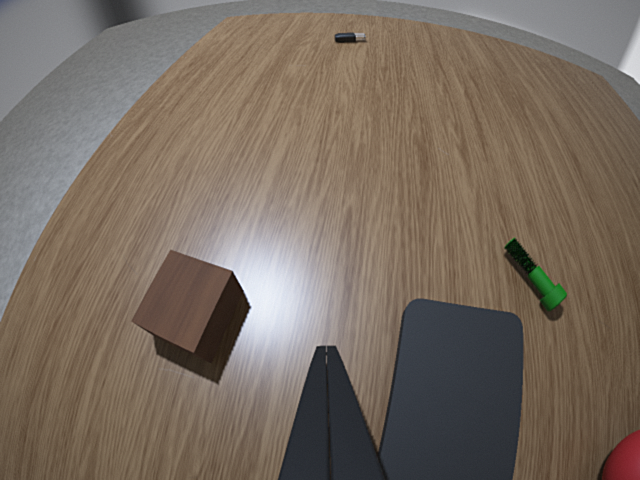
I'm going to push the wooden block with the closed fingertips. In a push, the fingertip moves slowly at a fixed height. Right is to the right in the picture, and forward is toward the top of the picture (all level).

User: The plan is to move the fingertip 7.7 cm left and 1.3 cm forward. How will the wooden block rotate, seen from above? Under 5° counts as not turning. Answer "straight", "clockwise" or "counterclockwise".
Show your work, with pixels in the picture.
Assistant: The push goes from (326, 350) to (193, 323).
In the picture, it goes mostly left.
The center of mass is at (188, 305).
The push's line passes below the center of mass.
Pushing left, below the center of mass, turns it clockwise.
Answer: clockwise
